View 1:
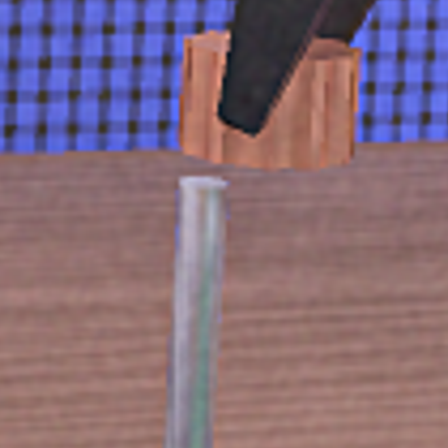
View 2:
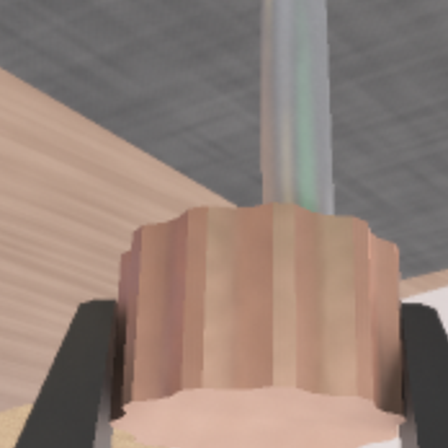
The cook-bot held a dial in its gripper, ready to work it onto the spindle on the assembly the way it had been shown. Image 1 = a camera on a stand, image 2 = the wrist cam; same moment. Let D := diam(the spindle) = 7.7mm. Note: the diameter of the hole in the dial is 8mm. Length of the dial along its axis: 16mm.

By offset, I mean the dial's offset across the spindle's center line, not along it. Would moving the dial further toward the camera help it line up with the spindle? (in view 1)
Yes

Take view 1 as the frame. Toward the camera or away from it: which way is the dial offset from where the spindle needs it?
Away

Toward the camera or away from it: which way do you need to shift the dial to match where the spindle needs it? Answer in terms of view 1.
Toward

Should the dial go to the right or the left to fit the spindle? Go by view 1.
It should go to the left.

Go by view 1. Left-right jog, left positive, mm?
9.0 mm

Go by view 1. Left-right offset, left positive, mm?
-9.0 mm
